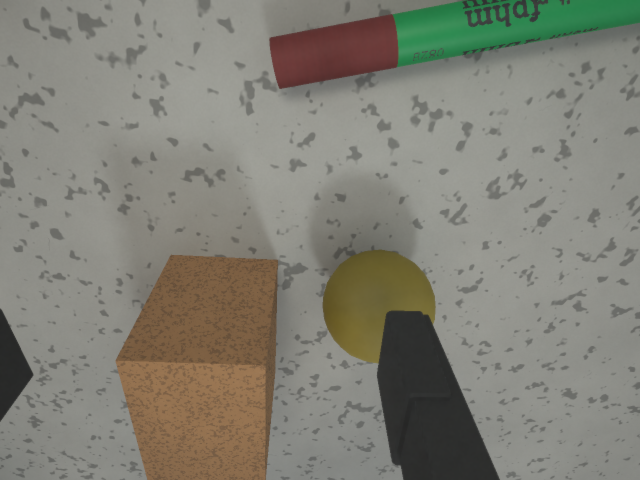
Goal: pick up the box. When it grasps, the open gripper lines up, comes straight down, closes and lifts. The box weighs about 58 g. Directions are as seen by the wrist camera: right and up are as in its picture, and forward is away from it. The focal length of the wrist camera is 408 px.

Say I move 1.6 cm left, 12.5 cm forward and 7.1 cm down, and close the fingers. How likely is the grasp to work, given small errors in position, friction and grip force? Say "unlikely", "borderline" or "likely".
unlikely
